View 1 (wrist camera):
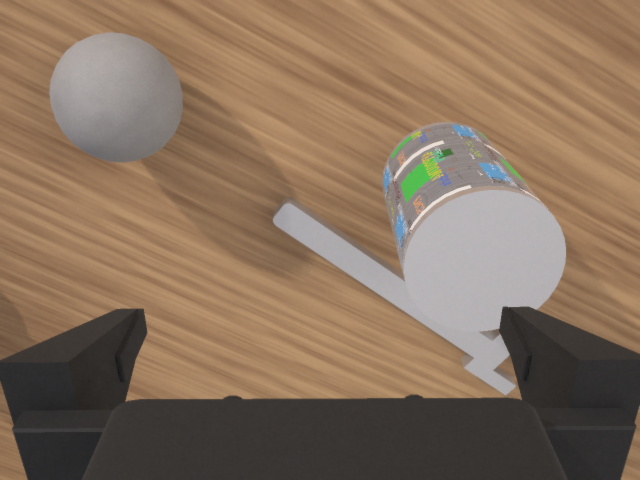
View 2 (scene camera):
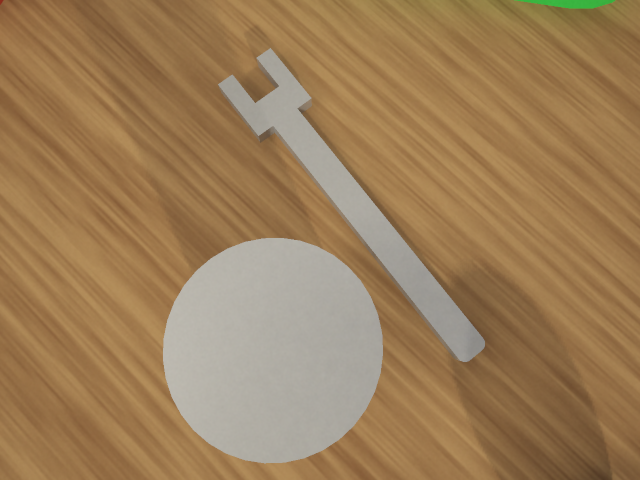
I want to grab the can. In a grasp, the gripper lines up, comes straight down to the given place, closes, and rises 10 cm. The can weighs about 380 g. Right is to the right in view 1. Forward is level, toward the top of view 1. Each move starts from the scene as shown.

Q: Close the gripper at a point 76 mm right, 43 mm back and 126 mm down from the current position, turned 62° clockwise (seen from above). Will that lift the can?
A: Yes.

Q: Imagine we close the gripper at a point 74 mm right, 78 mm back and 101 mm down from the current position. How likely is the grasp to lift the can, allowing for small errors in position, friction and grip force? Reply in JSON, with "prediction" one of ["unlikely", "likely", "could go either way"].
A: {"prediction": "unlikely"}

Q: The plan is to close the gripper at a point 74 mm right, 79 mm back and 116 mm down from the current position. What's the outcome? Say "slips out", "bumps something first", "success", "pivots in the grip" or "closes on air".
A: slips out

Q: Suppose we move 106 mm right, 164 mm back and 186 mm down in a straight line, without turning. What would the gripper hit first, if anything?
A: Nothing

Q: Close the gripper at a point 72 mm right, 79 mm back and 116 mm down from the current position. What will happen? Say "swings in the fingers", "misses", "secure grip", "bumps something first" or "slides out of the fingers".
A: slides out of the fingers

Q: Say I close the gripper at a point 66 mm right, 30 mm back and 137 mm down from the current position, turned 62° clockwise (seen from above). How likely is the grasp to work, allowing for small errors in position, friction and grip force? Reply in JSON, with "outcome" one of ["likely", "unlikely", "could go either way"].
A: {"outcome": "unlikely"}

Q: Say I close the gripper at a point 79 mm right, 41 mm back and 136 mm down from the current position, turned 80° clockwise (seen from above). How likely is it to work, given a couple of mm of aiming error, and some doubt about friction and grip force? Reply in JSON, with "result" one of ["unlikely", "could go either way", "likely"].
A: {"result": "likely"}

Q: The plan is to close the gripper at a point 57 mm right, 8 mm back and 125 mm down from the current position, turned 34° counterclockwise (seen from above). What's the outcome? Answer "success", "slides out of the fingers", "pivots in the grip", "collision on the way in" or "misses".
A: slides out of the fingers

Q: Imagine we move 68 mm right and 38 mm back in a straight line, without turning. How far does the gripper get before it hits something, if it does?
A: All the way
